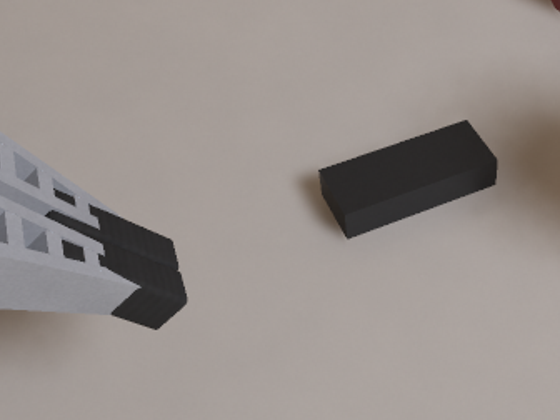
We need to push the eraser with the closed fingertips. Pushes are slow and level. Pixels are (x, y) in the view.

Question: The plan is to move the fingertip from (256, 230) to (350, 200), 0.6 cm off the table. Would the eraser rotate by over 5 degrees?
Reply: No.
